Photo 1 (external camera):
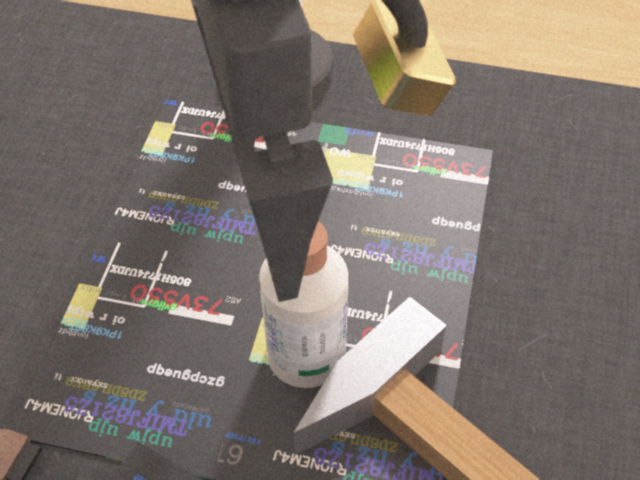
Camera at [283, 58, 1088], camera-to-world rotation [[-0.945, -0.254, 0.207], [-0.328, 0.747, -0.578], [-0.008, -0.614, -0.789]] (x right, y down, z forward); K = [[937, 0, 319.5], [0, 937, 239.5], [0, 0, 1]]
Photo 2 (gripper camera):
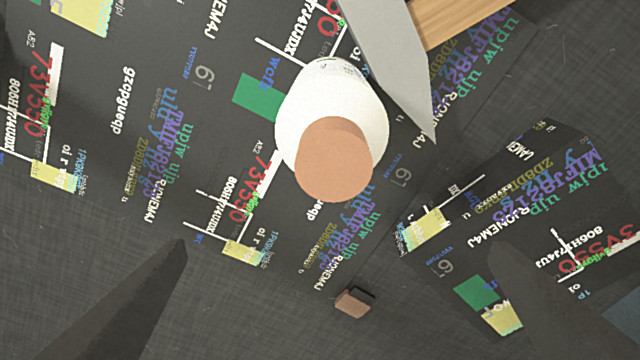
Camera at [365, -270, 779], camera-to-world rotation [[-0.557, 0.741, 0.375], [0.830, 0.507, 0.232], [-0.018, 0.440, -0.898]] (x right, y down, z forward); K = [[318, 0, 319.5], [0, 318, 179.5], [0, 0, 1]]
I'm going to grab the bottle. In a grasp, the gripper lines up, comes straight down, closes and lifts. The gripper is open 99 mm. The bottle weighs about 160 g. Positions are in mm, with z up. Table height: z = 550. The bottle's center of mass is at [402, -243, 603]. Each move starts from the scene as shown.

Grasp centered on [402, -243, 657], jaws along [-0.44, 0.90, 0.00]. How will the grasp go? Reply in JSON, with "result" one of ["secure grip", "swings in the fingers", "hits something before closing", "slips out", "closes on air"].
{"result": "secure grip"}

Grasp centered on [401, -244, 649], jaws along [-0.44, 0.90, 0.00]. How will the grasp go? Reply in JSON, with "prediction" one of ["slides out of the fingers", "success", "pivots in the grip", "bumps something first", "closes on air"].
{"prediction": "success"}
